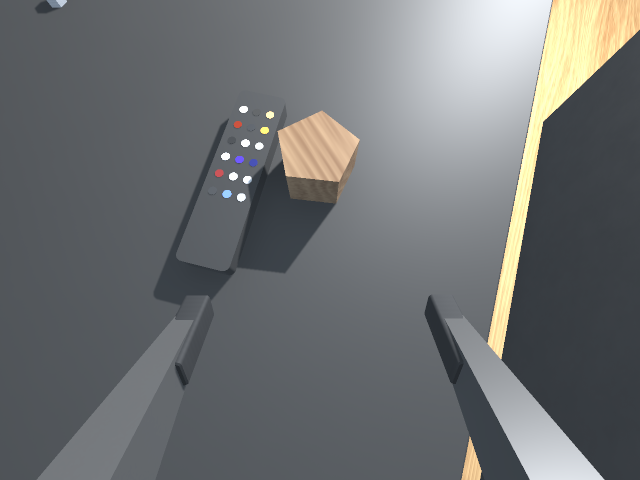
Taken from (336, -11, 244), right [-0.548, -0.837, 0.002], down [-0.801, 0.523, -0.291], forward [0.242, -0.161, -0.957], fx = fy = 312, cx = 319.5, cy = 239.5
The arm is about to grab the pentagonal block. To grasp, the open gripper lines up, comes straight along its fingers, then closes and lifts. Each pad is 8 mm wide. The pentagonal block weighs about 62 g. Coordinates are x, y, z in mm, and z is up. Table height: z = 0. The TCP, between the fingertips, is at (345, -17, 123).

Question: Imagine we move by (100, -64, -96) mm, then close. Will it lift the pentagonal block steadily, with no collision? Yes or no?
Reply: Yes

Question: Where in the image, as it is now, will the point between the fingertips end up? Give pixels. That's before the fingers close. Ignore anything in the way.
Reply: (317, 162)

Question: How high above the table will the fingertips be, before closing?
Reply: 28 mm
